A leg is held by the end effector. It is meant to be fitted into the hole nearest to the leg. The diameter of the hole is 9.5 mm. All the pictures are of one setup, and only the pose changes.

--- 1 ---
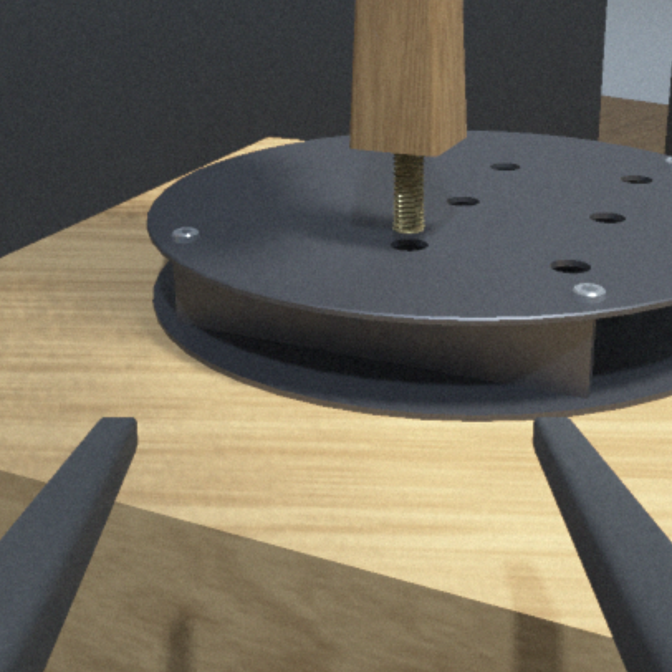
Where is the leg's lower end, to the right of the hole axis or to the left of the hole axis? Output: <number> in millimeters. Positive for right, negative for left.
0
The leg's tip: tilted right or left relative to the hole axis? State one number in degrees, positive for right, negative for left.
0.0
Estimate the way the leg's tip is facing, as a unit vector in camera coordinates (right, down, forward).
[0.02, 0.94, 0.33]

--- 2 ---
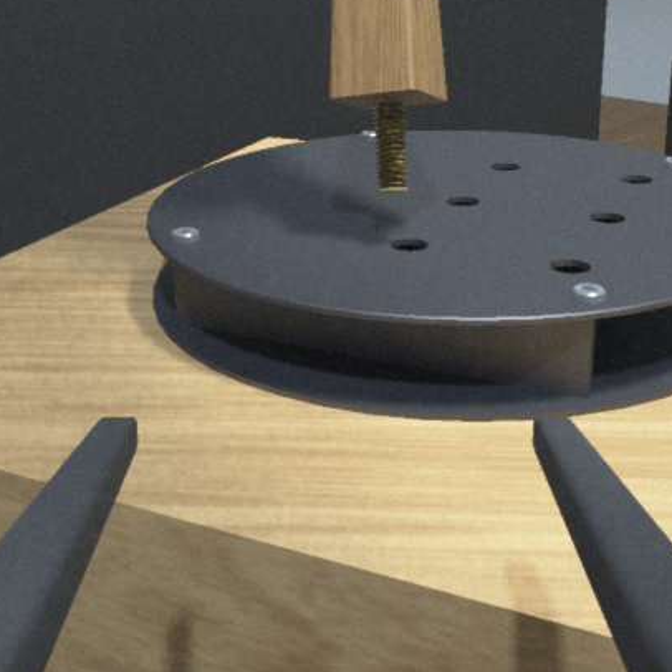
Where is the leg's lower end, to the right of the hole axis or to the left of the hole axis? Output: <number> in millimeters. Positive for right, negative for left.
-4
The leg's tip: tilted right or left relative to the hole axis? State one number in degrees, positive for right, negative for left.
1.9
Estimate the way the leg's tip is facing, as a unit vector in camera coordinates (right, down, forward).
[0.03, 1.00, -0.03]
